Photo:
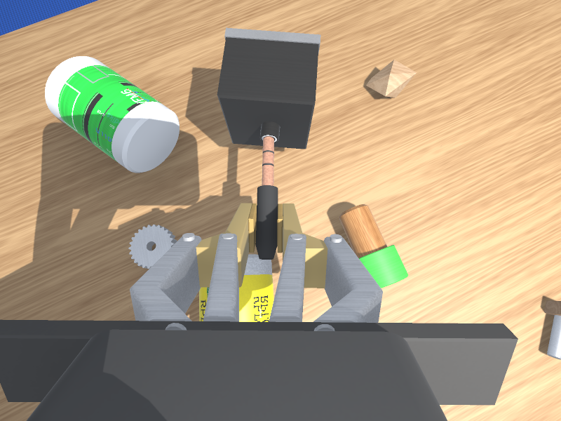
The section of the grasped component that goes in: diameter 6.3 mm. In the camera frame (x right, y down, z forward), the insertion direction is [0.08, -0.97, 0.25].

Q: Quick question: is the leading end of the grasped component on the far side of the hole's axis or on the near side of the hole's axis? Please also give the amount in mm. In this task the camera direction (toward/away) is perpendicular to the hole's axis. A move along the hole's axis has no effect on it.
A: 4 mm to the near side

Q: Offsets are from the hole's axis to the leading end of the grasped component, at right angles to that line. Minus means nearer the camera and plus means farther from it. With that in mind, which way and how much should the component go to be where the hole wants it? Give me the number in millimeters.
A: +4 mm

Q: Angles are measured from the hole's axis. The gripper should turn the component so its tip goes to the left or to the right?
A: So the tip goes to the right.

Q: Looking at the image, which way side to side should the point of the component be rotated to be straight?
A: Right
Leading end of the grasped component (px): (268, 138)
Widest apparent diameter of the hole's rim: 12 px
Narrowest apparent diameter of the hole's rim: 6 px
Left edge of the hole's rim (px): (263, 138)
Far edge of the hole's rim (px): (269, 141)
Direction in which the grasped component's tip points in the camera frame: [0.01, -0.97, 0.25]
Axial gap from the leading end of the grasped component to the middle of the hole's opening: 2 mm
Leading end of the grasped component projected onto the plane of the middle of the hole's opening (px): (268, 135)
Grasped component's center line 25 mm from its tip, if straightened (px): (264, 179)
